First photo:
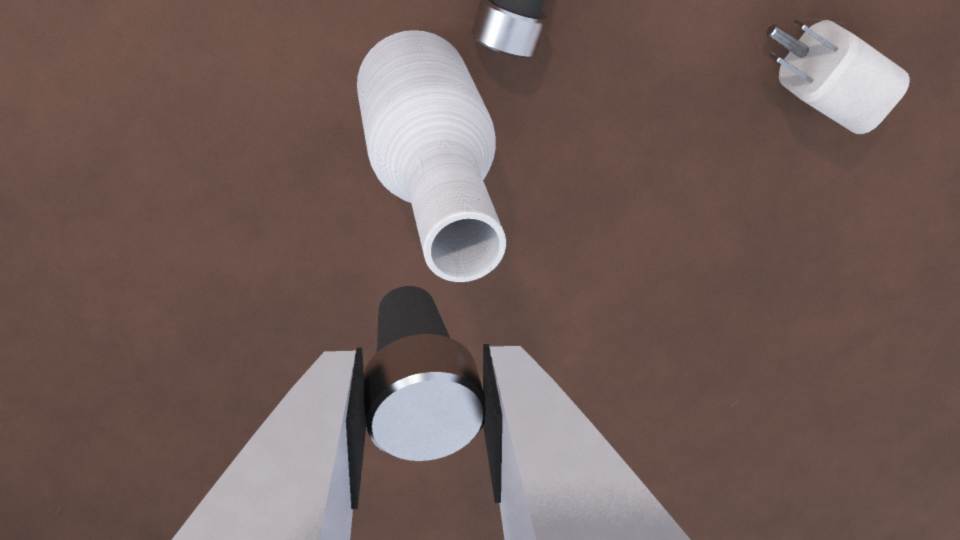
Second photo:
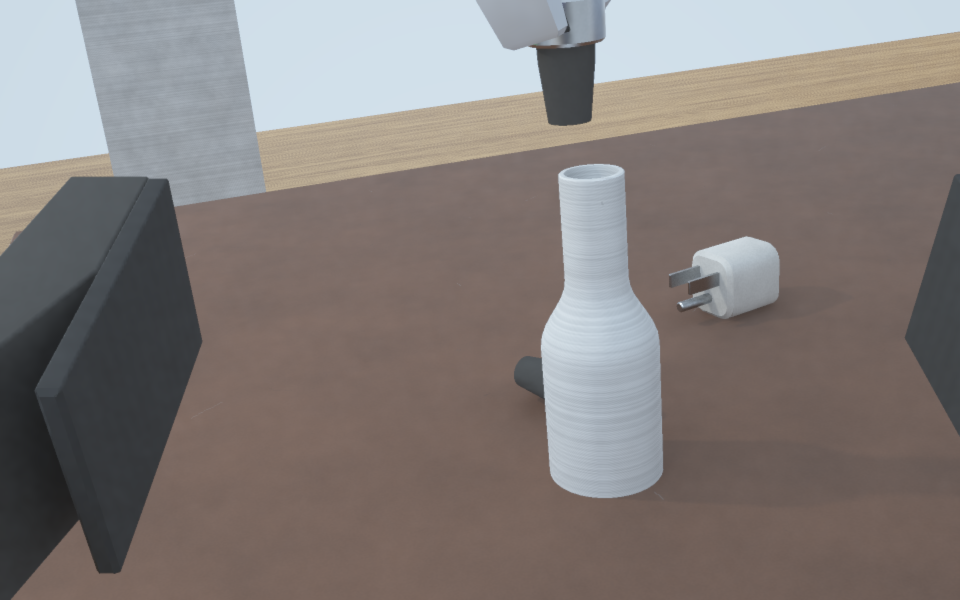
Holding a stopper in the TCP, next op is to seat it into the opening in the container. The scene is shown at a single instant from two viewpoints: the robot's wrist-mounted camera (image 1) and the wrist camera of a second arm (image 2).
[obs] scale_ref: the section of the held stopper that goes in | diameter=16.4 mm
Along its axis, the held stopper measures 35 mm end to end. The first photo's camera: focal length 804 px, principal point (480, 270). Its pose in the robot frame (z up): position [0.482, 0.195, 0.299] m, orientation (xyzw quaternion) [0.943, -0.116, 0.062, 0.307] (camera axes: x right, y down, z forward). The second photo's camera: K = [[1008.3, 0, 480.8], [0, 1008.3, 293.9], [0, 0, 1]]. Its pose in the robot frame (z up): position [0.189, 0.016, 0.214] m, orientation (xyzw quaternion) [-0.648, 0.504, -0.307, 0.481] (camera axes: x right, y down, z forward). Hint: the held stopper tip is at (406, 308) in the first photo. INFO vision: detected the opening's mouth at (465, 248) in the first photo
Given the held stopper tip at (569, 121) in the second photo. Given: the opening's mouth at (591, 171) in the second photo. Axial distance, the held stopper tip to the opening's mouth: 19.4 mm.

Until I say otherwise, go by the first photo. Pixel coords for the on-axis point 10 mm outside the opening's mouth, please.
(472, 271)
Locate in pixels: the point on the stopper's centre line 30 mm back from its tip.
(424, 402)
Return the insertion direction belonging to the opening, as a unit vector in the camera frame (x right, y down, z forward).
[-0.19, -0.56, 0.80]
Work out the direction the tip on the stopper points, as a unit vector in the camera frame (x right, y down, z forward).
[-0.19, -0.56, 0.80]
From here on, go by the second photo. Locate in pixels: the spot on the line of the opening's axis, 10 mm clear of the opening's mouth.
(589, 140)
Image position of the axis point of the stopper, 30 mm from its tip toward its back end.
(563, 14)
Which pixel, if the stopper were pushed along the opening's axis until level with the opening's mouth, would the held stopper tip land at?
(573, 186)
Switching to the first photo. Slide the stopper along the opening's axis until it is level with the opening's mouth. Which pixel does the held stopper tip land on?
(397, 260)
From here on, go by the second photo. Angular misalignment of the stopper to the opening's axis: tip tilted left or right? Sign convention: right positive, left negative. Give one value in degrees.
0
